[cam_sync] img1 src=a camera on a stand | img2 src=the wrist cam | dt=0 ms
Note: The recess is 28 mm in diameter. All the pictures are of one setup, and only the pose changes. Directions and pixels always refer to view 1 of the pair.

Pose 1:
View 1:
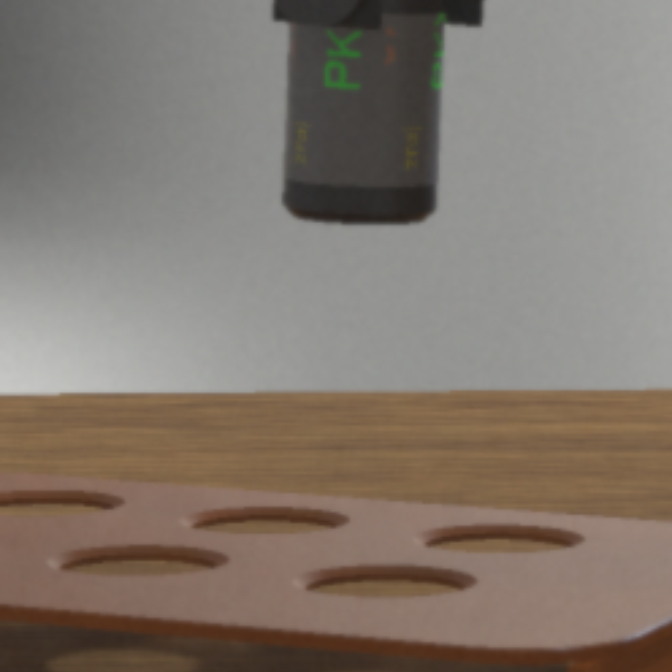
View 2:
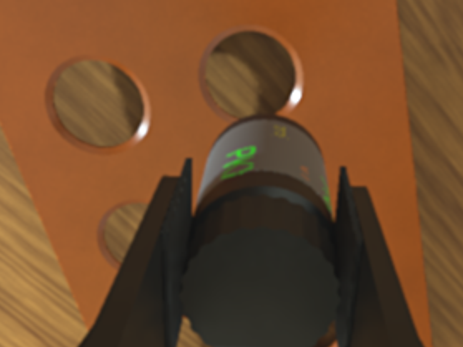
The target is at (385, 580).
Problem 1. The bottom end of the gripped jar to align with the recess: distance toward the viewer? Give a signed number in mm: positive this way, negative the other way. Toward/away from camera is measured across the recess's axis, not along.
-3.0
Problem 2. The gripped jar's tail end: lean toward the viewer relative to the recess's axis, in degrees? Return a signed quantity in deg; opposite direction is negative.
1
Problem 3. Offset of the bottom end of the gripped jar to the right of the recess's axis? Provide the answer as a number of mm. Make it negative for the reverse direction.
-5.6
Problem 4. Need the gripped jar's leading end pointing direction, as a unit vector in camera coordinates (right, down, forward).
[-0.04, 1.00, 0.03]

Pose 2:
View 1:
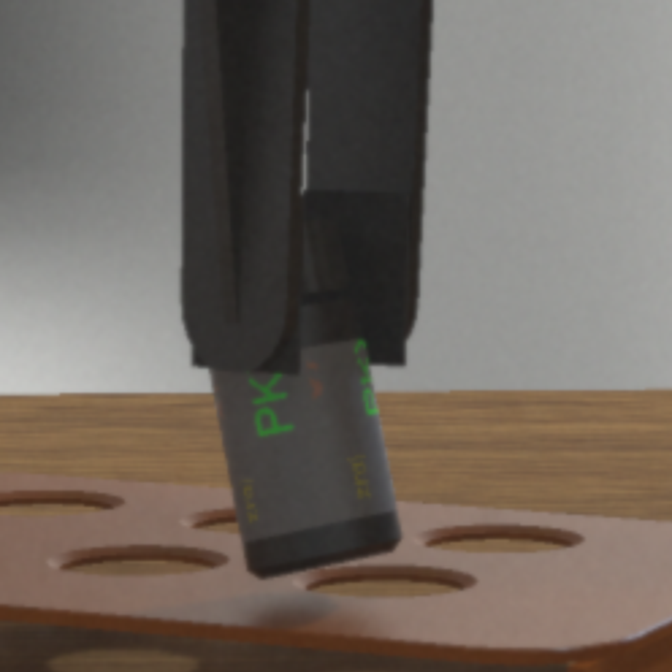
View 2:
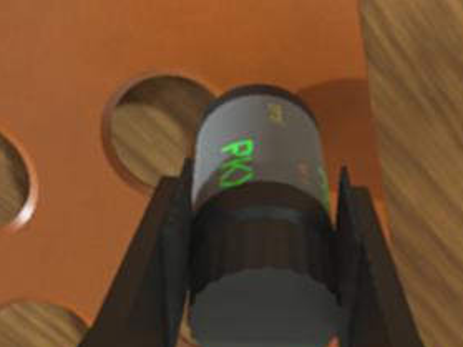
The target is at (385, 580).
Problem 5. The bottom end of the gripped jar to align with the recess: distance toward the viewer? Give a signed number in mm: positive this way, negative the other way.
-17.4
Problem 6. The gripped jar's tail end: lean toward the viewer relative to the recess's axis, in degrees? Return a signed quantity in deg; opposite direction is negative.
-10
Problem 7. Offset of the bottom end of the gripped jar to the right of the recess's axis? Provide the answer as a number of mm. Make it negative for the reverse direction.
-9.9
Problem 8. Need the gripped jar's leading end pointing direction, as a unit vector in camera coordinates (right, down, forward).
[0.21, 0.97, -0.13]

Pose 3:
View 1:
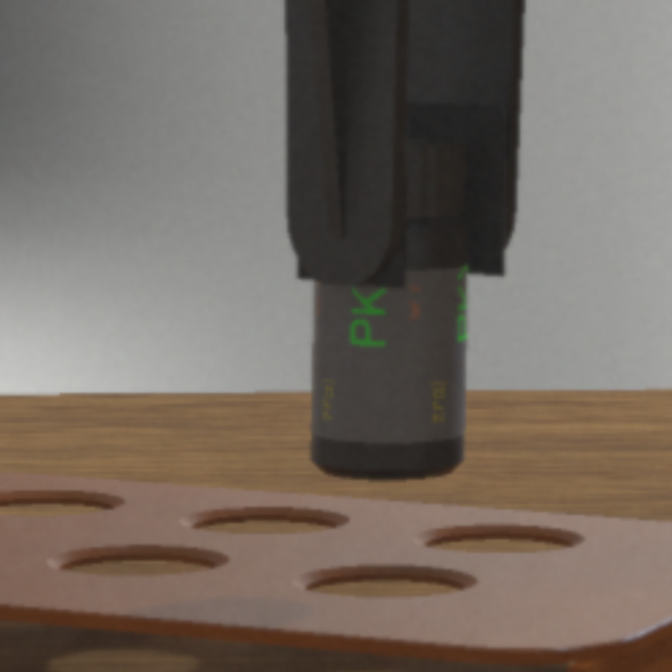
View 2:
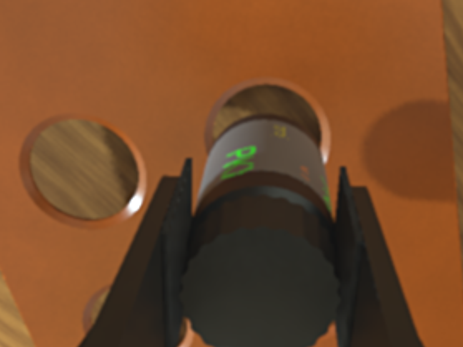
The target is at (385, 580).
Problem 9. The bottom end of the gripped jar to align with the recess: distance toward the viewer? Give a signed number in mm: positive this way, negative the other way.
0.0
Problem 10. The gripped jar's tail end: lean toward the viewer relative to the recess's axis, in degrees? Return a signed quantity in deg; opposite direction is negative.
0
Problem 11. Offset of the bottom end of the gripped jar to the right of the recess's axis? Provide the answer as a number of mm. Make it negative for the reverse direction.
0.0
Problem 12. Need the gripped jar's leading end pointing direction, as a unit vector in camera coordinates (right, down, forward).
[-0.02, 1.00, 0.01]
